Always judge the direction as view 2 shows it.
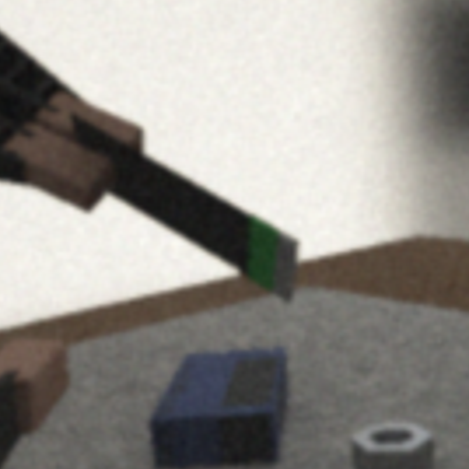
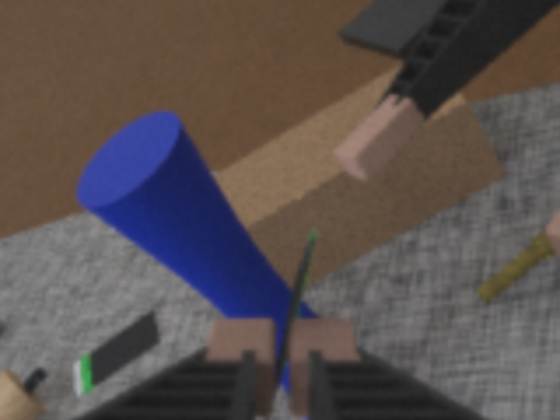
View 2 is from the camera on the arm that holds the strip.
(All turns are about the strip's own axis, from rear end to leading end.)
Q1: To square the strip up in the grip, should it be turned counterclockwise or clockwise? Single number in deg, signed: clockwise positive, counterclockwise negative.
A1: -12
